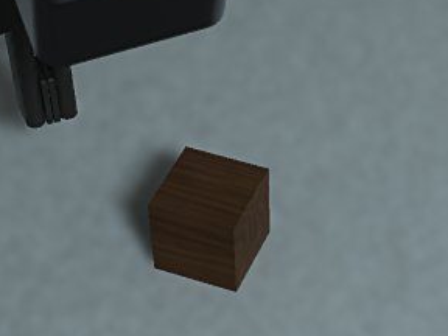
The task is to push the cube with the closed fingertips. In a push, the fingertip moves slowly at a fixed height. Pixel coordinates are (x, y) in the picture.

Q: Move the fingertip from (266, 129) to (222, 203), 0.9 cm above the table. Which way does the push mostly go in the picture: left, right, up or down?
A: down

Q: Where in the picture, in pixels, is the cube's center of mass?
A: (210, 219)

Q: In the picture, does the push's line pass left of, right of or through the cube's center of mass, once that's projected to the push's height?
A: Through it

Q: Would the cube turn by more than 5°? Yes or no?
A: No
